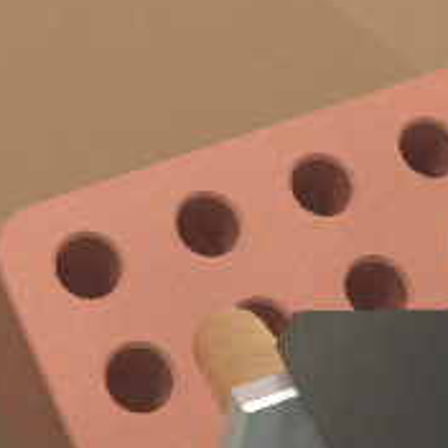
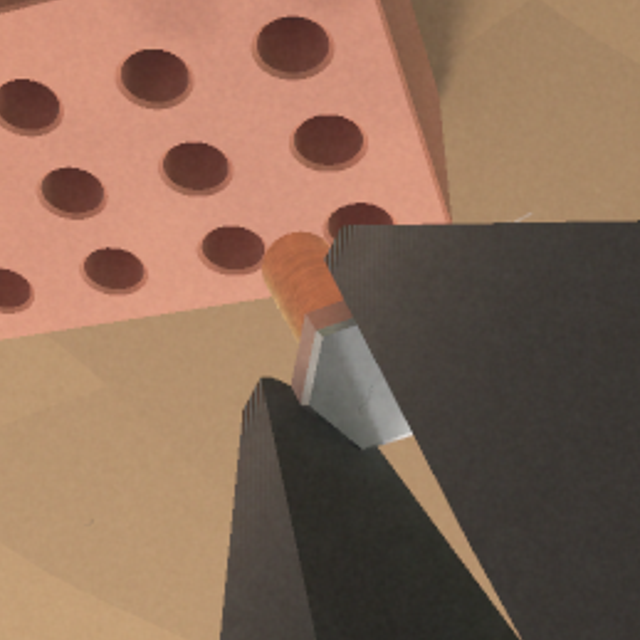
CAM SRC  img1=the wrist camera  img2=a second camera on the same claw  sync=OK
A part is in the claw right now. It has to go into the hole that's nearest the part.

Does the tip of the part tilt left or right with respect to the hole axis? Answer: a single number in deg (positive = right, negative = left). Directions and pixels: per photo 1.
7

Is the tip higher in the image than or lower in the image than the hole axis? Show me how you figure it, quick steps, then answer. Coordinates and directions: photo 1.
Tip at [230, 345], hole at [140, 378]
Gap along the axis ≈ 23.8 mm
Pushed straight in, it lands at [170, 408]
Its miss has a component of 28.9 px toward the bottom of the picture
Scale that way ≈ 8.36 px/mm
Offset = 28.9 / 8.36 = 3.5 mm
Answer: Lower

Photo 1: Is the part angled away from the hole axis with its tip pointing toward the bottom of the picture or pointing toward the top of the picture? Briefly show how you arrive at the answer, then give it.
Tip at [230, 345]
30 mm back along its center line: [291, 440]
If it were straight, that would be at [337, 231]
The difference has a component of 192.1 px toward the bottom of the picture
At about 11.89 px/mm, that's 192.1 / 11.89 = 16.2 mm
Its tail end leans asin(16.2 / 30) = 33° that way, so its tip points toward the top of the picture
Answer: Up

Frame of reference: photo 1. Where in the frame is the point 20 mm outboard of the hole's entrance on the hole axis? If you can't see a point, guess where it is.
[185, 323]

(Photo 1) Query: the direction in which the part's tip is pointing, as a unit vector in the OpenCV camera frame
[0.01, -0.14, 0.99]

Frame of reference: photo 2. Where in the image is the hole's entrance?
[328, 143]

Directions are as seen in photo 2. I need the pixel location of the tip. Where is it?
[300, 268]

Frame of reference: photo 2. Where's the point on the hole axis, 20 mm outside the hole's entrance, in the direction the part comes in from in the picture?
[329, 267]

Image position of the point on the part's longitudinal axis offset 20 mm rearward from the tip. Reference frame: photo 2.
[339, 326]

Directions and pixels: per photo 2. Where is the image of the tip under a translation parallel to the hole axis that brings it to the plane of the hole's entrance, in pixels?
[302, 118]

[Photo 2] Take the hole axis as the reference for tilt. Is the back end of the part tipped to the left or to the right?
right

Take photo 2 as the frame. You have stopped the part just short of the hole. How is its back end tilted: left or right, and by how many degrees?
Right, 11°
